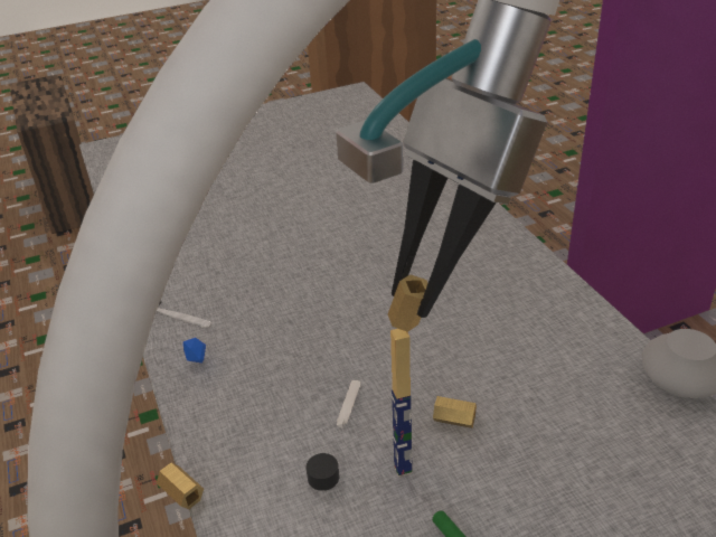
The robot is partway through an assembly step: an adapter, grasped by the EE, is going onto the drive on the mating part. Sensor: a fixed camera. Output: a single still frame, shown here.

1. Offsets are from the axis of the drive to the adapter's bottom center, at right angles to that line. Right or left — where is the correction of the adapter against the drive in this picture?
Left
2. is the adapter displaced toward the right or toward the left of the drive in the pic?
toward the right
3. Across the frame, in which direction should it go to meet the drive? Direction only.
left
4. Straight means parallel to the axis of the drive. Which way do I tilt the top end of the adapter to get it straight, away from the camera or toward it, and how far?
Away from the camera, 7 degrees
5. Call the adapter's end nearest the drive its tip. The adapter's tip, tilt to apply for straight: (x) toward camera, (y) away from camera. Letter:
x
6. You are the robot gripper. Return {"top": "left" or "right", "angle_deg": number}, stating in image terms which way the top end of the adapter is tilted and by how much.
{"top": "right", "angle_deg": 16}
